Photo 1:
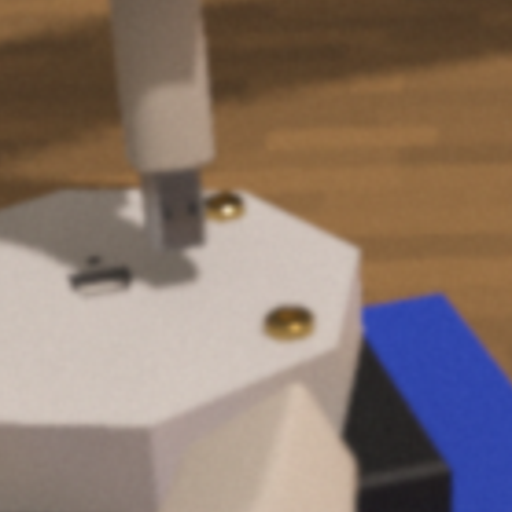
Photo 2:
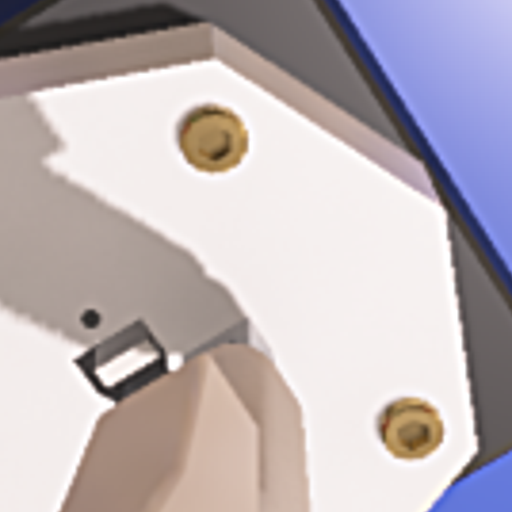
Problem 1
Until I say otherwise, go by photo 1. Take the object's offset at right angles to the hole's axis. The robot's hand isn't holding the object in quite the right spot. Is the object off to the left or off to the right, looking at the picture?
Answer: It's off to the right.

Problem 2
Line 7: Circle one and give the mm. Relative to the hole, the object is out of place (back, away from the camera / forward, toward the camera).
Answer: Forward, toward the camera, 1.8 mm

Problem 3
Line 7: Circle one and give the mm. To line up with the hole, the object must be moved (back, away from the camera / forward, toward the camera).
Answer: Back, away from the camera, 1.8 mm

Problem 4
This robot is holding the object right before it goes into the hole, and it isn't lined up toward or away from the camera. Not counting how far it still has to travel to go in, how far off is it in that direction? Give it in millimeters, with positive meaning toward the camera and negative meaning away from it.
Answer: +1.8 mm

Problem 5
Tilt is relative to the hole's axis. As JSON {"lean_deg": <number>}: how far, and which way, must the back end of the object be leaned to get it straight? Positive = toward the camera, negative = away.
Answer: {"lean_deg": 8}

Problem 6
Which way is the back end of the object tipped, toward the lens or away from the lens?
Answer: Away from the lens

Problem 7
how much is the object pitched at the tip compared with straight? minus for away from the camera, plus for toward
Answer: +8°
